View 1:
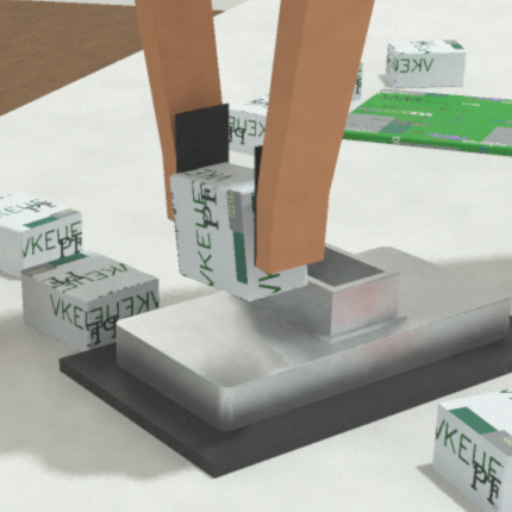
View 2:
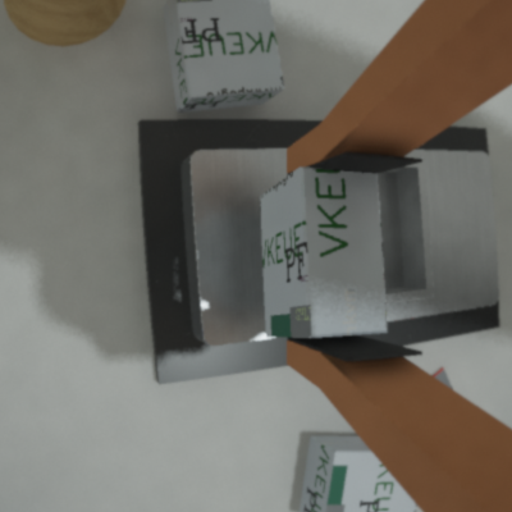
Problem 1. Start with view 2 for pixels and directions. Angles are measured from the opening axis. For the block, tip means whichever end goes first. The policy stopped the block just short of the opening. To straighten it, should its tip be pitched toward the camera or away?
Its tip should be pitched toward the camera.
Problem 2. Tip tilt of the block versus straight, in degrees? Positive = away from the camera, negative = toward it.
+1.8°
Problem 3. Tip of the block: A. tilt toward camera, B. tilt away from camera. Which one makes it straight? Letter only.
A
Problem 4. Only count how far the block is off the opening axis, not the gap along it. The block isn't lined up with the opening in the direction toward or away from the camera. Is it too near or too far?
Too near
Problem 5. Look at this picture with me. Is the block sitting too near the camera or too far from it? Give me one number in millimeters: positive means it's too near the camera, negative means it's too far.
+35.3 mm
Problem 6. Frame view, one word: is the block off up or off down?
down
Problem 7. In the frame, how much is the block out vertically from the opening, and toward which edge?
9.3 mm, toward the bottom edge
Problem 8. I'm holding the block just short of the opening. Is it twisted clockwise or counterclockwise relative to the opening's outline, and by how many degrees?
Clockwise, 4.4 degrees.
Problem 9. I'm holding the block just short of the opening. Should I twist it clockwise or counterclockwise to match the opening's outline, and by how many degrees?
Counterclockwise, 4.4 degrees.
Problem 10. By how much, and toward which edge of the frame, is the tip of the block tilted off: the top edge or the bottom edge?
7.1° toward the bottom edge
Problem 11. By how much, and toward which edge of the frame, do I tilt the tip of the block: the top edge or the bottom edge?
7.1° toward the top edge
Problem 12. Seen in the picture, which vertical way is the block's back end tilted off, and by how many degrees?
Up, 7.1°
